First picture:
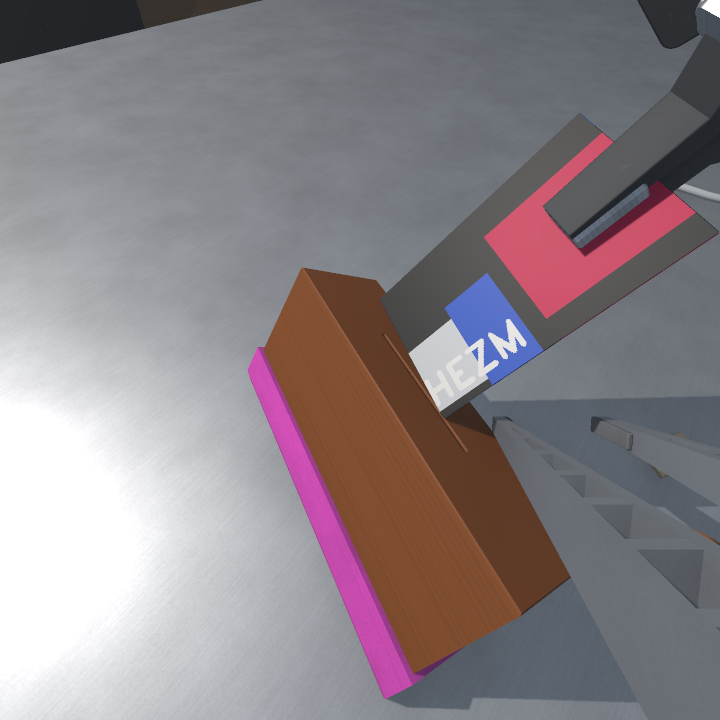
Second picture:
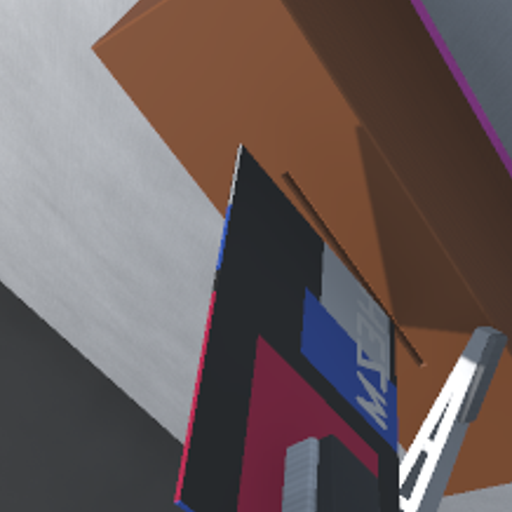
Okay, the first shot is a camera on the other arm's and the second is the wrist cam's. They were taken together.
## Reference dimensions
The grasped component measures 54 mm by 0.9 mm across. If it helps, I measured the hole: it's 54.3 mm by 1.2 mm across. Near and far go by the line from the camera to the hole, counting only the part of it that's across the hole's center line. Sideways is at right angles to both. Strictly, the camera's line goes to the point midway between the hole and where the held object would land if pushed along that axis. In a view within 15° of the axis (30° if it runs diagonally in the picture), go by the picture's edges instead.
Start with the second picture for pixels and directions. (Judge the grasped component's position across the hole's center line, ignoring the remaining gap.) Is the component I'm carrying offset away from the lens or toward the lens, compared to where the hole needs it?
It's offset toward the lens.
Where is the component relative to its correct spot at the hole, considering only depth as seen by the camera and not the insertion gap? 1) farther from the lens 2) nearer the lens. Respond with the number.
2
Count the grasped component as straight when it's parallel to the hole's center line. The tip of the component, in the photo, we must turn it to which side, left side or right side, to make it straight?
right
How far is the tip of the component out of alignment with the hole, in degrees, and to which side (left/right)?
13.8 degrees, left
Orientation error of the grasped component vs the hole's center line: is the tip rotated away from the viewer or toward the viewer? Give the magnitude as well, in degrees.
Away, 5.8 degrees
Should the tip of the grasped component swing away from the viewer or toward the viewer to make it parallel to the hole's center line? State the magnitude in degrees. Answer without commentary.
Toward, 5.8 degrees
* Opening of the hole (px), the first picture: (420, 386)
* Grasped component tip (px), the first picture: (409, 354)
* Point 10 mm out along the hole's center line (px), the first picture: (436, 367)
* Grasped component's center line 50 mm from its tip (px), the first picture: (527, 259)
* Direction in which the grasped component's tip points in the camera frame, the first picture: [-0.68, 0.58, 0.46]
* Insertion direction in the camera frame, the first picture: [-0.46, 0.70, 0.55]
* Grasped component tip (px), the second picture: (322, 242)
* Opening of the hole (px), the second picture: (358, 276)
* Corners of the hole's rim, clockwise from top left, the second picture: (286, 180), (291, 178), (422, 361), (417, 362)
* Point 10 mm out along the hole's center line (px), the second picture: (345, 305)
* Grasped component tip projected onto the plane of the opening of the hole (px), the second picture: (328, 231)
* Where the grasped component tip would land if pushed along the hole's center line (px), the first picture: (403, 361)
